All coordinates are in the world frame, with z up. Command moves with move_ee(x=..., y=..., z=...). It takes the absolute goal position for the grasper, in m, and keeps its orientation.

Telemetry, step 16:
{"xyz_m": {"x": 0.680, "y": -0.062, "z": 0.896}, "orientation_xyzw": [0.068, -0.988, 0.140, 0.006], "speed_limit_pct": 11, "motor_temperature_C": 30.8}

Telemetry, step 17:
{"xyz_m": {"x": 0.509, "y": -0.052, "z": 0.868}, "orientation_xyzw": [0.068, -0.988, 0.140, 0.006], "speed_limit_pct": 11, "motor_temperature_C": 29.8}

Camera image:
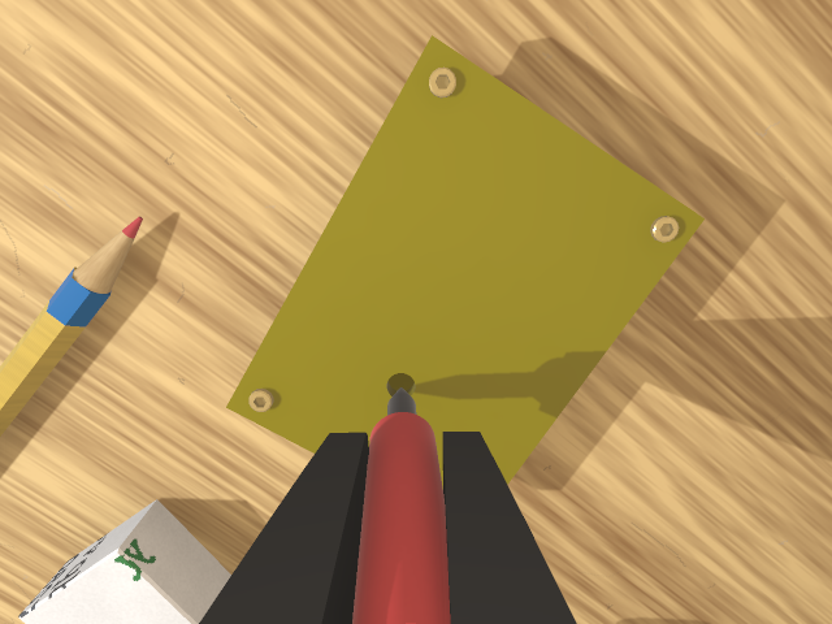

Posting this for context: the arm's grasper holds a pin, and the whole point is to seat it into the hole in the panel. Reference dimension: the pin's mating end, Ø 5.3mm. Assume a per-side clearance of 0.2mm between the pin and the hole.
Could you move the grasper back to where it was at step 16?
move_ee(x=0.680, y=-0.062, z=0.896)
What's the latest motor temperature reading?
29.8 C
